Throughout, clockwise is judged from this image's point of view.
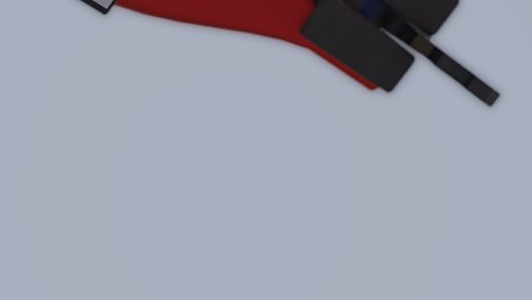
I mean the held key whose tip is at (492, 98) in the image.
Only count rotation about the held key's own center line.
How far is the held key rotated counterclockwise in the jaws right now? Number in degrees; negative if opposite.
1
